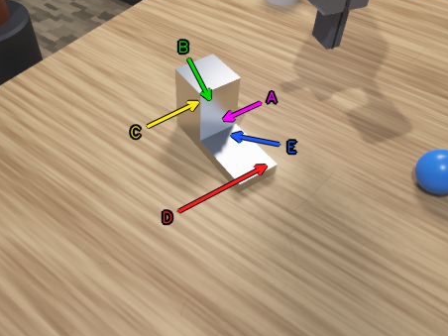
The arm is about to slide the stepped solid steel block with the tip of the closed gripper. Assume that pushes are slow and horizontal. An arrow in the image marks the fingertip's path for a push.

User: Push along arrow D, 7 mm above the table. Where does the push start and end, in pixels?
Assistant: From [179, 211] to [264, 166]

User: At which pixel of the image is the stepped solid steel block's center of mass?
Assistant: [212, 113]

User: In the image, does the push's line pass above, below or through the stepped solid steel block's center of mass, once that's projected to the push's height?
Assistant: Below it

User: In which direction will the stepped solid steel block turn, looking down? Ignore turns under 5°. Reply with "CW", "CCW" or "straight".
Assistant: CCW
